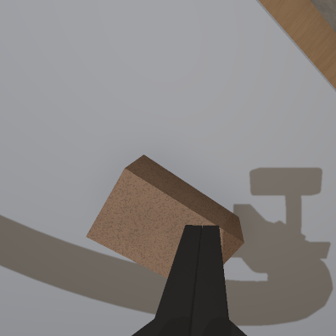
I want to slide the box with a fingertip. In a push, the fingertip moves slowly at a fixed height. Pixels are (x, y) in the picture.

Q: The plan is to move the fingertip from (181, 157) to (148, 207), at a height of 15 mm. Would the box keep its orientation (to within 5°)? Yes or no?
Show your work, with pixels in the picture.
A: In the picture, it goes mostly down.
The center of mass is at (170, 225). Projected to the push's height, it's at (172, 221).
The push's line passes left of the center of mass.
Pushing down, left of the center of mass, turns it counterclockwise.
Answer: No
